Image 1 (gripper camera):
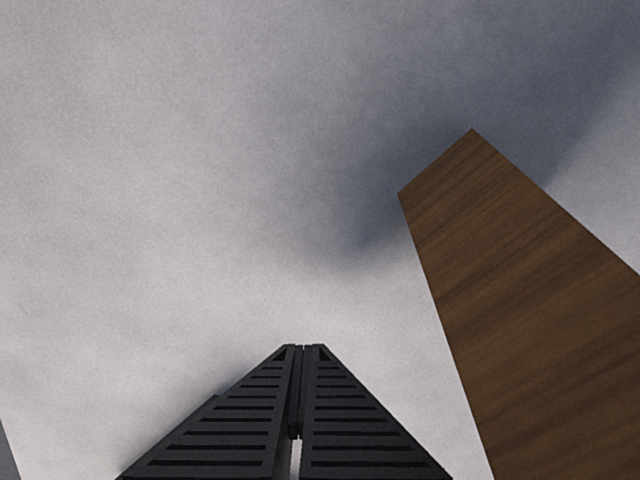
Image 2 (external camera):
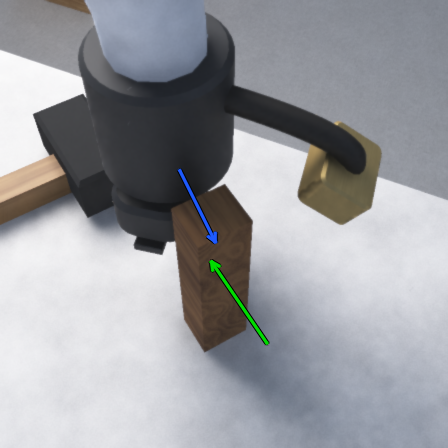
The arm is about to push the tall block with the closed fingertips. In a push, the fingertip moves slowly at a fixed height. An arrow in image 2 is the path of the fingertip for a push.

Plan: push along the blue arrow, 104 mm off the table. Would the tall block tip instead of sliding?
Yes
